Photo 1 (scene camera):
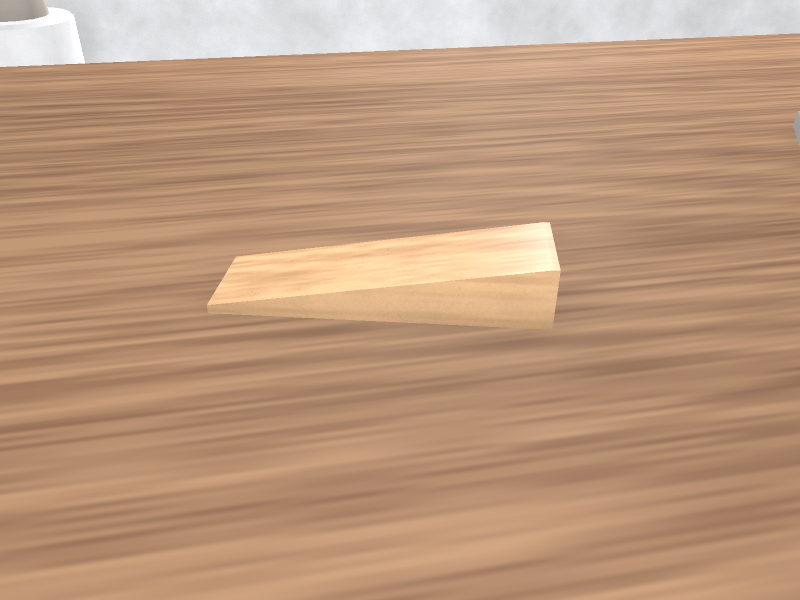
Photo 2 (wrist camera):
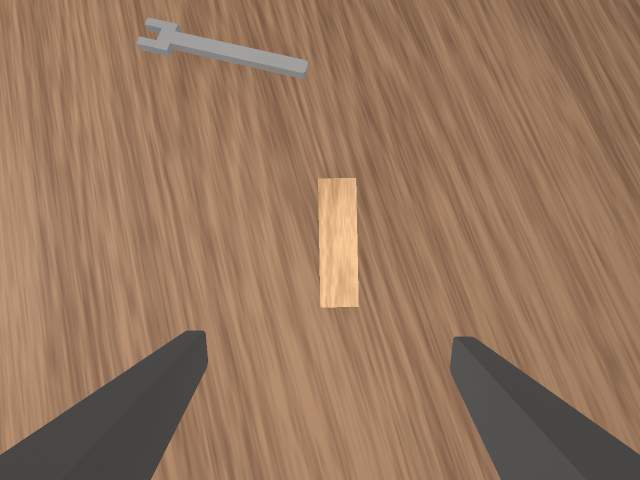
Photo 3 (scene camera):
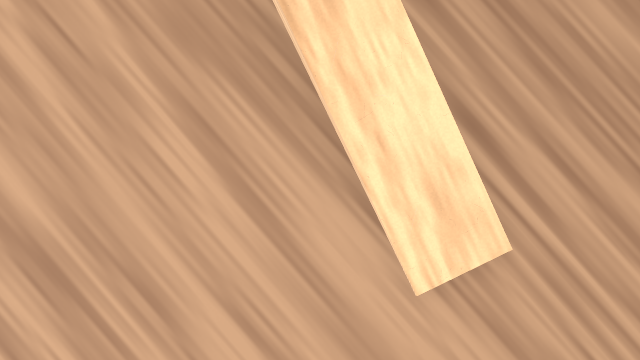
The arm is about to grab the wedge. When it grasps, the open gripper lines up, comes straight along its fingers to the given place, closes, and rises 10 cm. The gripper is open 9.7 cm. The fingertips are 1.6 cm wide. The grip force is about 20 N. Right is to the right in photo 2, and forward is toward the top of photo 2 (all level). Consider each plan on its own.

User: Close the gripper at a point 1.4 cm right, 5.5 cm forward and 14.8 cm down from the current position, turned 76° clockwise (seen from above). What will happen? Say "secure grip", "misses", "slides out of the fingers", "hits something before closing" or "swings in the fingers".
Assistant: hits something before closing

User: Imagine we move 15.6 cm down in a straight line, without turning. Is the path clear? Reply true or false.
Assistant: false

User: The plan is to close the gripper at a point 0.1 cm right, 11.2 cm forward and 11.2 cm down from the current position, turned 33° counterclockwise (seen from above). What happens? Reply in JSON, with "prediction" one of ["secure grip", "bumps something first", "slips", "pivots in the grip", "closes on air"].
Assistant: {"prediction": "closes on air"}

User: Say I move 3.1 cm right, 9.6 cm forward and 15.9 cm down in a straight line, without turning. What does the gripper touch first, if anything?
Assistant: The table

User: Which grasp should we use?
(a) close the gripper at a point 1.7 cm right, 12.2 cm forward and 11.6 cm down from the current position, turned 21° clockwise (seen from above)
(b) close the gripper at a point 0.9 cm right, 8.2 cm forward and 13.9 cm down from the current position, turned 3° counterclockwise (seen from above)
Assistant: (b)

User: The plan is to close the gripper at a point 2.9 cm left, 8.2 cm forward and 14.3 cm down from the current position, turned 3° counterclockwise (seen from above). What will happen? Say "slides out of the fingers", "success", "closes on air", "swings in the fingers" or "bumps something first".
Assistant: bumps something first

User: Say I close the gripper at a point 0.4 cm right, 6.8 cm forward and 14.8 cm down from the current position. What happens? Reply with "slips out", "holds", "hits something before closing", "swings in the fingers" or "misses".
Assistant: hits something before closing

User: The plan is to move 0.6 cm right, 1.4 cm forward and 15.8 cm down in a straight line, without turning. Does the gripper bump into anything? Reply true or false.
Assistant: true

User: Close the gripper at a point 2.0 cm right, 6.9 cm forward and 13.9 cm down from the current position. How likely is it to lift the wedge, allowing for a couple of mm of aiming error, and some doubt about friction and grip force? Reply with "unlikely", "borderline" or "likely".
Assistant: likely
